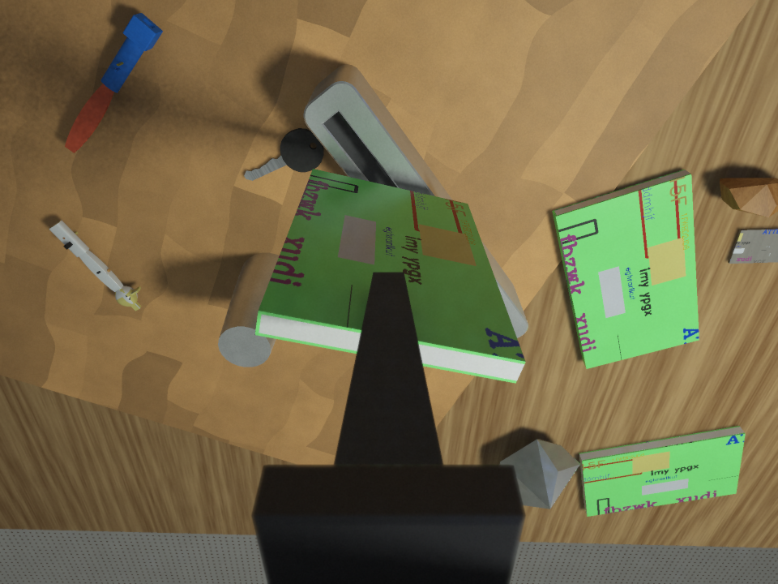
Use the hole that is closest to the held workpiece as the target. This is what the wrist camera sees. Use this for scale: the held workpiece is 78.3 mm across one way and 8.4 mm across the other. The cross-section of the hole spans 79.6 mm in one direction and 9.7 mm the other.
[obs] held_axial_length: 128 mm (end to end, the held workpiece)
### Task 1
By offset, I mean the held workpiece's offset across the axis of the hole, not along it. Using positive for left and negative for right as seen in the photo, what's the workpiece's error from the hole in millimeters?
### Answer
-5 mm
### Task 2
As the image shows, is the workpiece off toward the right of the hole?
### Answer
Yes
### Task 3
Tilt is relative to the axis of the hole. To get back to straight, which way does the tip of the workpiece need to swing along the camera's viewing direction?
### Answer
Toward the camera
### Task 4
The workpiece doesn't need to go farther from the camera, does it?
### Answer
No, it doesn't.
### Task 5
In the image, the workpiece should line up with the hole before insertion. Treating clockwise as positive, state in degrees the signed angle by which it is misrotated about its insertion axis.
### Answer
-40°
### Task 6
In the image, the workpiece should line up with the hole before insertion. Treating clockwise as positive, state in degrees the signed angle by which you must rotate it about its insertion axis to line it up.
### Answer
+40°
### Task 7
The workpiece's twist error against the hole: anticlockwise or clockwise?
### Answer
The twist error is anticlockwise.
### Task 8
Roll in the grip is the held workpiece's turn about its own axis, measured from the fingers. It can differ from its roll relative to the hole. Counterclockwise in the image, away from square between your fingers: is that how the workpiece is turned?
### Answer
No
